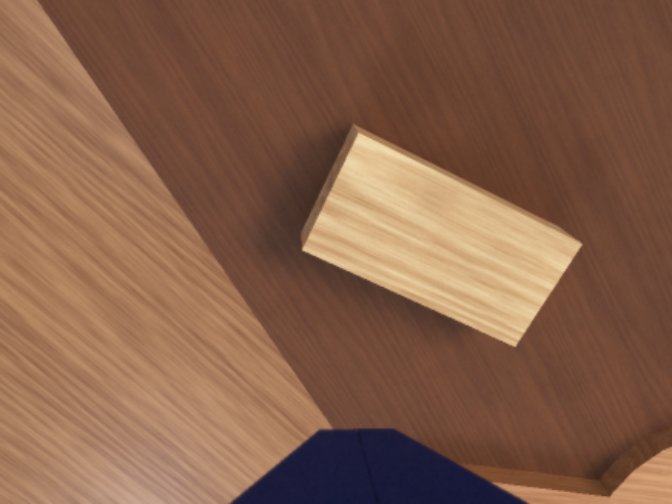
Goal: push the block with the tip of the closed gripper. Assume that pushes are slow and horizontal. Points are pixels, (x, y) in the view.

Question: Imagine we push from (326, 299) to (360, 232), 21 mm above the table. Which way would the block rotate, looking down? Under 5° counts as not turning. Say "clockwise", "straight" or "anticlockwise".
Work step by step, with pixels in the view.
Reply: In the view, it goes mostly up.
The center of mass is at (435, 237). Projected to the push's height, it's at (439, 242).
The push's line passes left of the center of mass.
Pushing up, left of the center of mass, turns it clockwise.
Answer: clockwise
